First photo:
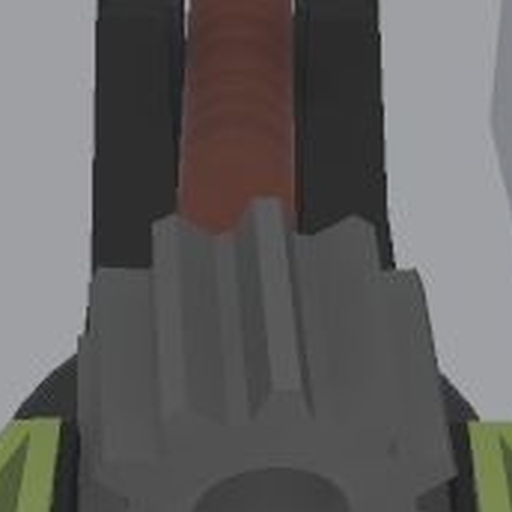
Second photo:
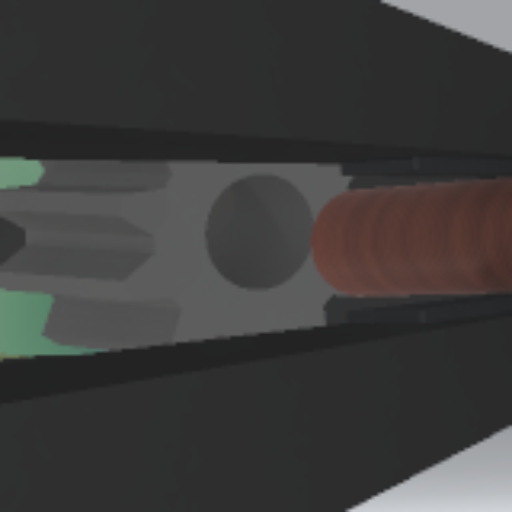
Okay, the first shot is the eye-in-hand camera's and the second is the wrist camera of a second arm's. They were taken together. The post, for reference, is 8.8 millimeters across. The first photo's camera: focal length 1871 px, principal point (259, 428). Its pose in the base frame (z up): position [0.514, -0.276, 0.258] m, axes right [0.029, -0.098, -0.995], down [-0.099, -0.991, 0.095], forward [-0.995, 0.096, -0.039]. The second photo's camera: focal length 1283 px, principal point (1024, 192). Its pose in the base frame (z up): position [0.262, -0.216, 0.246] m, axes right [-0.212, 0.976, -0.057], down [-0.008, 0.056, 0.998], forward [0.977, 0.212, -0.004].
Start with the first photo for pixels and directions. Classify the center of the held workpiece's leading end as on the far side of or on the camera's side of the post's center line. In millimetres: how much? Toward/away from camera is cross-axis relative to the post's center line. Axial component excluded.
0 mm
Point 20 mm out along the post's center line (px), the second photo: (217, 249)
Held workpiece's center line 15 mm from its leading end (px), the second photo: (148, 226)
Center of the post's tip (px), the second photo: (361, 242)
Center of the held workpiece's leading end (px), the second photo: (261, 232)
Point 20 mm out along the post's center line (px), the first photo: (231, 393)
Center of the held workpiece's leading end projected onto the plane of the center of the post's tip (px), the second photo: (360, 226)
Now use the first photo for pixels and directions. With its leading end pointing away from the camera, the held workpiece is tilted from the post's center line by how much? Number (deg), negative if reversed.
-4.8
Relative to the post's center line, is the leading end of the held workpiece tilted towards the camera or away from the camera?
Towards
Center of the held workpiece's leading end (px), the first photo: (252, 328)
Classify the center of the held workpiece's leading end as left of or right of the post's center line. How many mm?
Right, 1 mm
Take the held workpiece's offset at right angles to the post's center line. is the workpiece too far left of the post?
no
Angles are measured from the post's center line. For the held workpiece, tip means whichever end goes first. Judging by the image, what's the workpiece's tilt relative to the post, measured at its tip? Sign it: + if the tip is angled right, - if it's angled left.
-4.4°
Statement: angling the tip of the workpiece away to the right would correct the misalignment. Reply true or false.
true
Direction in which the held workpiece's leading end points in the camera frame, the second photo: [0.92, 0.02, -0.39]
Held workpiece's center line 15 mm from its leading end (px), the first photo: (268, 497)
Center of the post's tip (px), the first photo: (235, 208)
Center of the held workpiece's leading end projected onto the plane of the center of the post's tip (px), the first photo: (254, 209)
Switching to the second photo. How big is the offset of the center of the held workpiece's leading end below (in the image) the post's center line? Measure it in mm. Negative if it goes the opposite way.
-1
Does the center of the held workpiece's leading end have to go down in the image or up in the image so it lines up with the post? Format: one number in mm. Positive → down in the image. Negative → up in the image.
1
